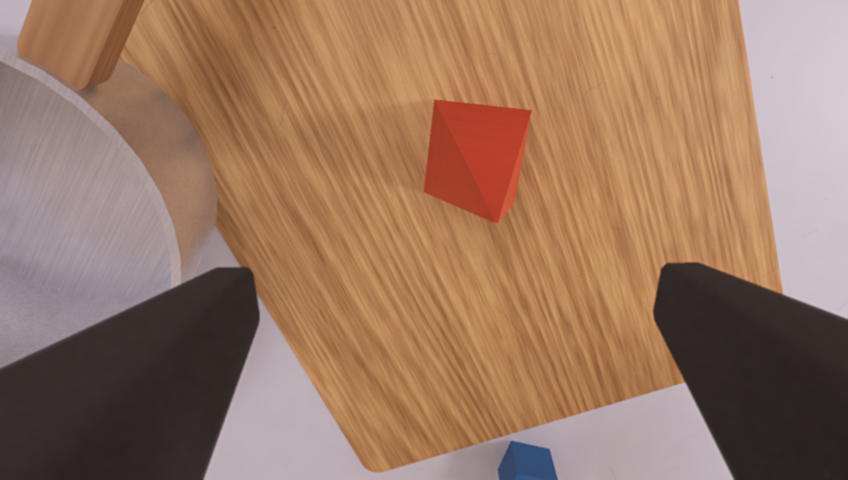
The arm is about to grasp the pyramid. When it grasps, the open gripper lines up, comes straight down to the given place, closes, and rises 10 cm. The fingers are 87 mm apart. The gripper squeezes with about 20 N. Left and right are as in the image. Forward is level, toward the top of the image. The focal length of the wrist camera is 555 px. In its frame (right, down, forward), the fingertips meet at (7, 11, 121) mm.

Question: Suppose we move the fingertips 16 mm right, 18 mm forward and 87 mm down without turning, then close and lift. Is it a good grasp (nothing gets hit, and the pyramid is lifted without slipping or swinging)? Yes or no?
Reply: No

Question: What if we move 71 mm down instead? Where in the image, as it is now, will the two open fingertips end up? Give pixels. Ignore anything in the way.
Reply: (315, 185) and (575, 182)

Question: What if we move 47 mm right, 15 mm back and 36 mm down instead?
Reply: (462, 274) and (765, 271)
